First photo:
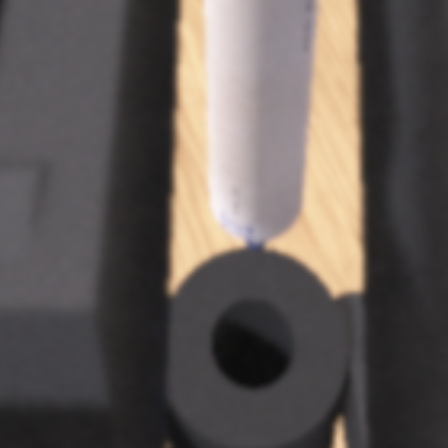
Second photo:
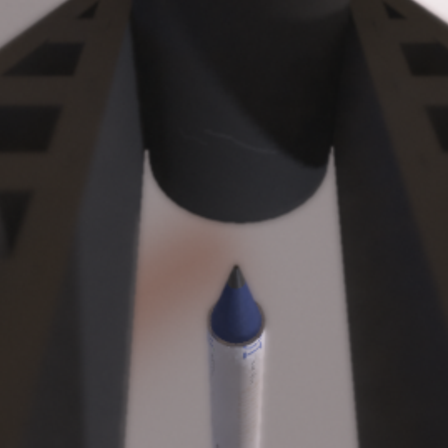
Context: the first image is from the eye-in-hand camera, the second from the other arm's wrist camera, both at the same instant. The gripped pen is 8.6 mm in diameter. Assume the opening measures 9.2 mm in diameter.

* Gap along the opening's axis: 23.1 mm
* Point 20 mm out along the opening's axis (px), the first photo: [255, 269]
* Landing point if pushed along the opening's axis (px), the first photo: [253, 336]
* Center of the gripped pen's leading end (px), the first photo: [255, 248]
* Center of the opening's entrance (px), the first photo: [253, 343]

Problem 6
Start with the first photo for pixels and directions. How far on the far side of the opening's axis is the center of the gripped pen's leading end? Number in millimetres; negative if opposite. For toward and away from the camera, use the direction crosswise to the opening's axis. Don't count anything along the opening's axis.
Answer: 0.7

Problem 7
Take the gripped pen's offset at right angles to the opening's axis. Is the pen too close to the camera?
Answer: No.
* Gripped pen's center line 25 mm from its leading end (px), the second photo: [235, 363]
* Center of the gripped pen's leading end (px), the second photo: [236, 266]
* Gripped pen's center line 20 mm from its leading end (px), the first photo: [258, 160]
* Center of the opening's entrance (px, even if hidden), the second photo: [238, 151]
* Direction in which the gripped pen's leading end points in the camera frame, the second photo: [0.00, -0.75, -0.66]
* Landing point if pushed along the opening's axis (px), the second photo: [237, 146]

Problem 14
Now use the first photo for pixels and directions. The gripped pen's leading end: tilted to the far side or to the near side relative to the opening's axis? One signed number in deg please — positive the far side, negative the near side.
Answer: 1

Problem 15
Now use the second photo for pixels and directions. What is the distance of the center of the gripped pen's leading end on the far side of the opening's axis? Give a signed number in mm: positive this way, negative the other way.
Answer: 0.7

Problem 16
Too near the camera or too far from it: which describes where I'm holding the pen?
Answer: Too far from it.
